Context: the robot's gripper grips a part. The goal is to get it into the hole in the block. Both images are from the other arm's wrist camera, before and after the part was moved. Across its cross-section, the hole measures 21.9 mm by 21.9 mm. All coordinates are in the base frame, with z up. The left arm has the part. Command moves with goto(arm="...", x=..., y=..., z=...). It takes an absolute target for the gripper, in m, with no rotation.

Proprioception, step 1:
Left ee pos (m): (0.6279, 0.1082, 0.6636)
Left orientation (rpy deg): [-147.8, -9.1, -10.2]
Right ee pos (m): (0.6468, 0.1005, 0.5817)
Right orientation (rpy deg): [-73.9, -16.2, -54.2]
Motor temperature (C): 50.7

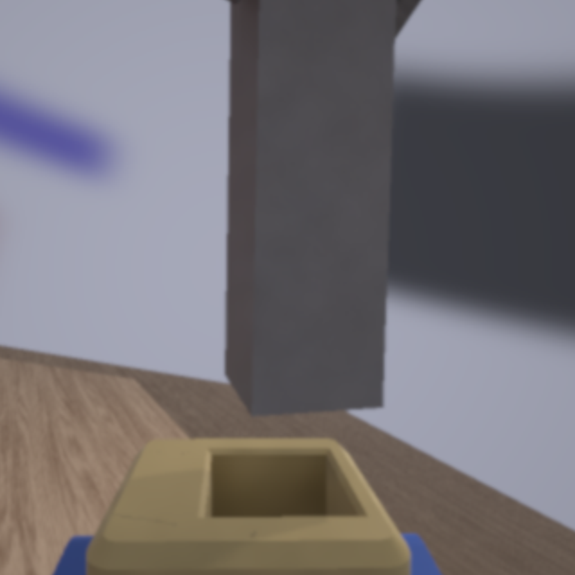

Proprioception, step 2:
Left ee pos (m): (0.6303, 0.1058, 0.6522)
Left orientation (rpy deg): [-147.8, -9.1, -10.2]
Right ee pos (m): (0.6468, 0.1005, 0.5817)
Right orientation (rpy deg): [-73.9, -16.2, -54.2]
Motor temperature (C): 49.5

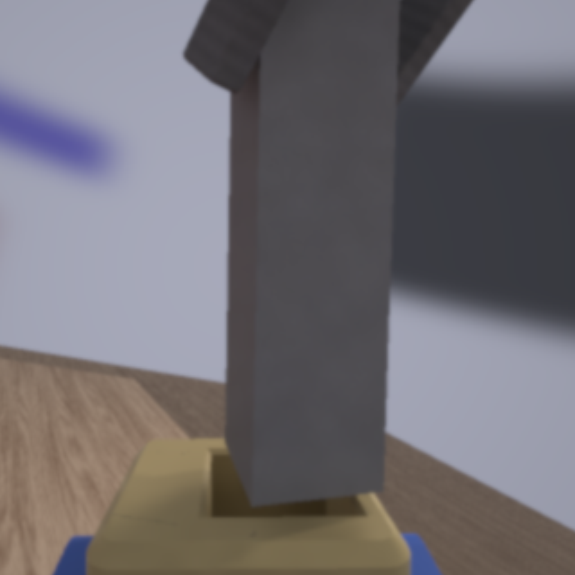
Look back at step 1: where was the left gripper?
(0.6279, 0.1082, 0.6636)

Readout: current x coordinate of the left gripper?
0.6303 m

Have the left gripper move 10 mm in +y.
goto(arm="left", x=0.6303, y=0.1158, z=0.6522)
